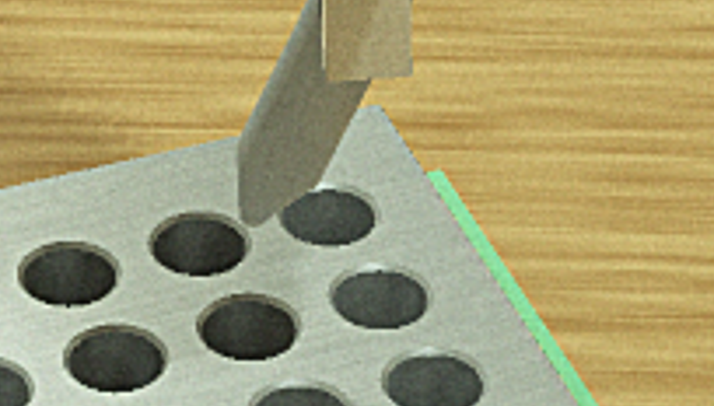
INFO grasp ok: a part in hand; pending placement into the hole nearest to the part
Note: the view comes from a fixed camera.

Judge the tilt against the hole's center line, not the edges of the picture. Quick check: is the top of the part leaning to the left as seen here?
No.

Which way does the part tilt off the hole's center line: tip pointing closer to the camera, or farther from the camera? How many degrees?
Farther, 3°
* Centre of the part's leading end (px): (249, 219)
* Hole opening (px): (249, 326)
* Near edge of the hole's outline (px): (248, 357)
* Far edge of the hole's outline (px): (249, 296)
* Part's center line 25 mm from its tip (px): (313, 93)
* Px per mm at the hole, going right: 6.9
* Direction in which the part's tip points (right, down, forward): [-0.32, 0.66, 0.68]
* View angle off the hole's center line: 50°

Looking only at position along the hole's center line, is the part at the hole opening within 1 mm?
No
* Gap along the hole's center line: 20.0 mm
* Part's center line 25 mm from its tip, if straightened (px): (252, 78)
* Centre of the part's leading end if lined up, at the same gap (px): (250, 219)
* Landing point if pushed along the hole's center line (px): (248, 326)
